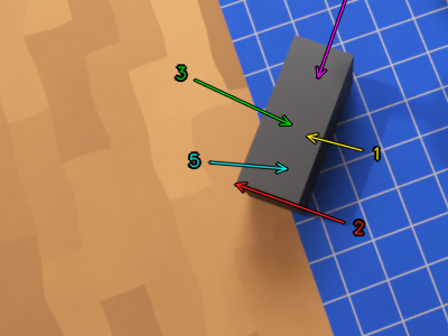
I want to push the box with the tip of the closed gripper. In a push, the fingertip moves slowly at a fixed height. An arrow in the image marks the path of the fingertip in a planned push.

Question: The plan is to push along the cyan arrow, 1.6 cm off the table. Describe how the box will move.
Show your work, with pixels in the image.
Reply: The push goes from [210, 162] to [286, 168].
In the image, it goes mostly right.
The center of mass is at [299, 128].
The push's line passes below the center of mass.
Pushing right, below the center of mass, turns it counterclockwise.
Answer: It slides, and turns counterclockwise by about 30° (seen from above).
